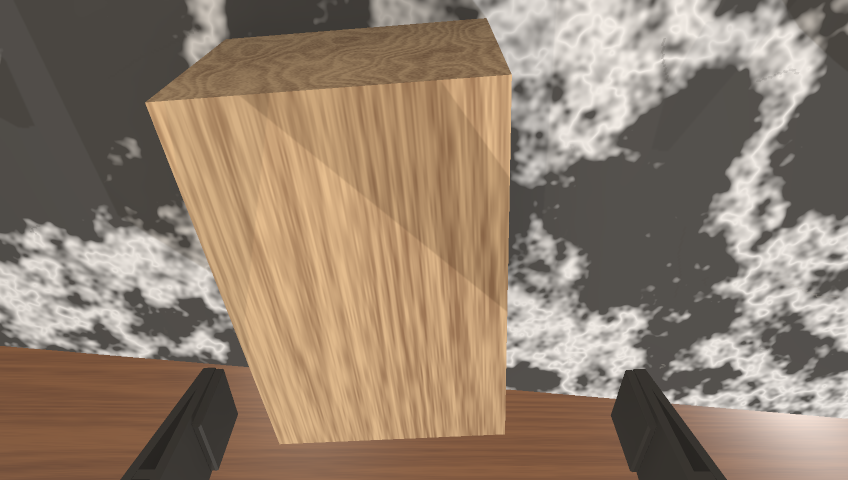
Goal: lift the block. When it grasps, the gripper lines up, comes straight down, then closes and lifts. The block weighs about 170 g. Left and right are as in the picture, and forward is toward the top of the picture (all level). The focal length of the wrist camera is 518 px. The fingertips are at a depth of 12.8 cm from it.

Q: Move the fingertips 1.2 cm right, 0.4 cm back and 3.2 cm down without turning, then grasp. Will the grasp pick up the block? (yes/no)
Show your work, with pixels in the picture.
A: Open fingertips: (305, 314) and (620, 315)
Their height above the table: 1.8 cm
Way in: a finger hits the block at (284, 405).
Answer: no

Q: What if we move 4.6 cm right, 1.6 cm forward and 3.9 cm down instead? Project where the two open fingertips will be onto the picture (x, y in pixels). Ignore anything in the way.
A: (418, 245) and (744, 246)

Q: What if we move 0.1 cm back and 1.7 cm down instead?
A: (251, 341) and (597, 342)
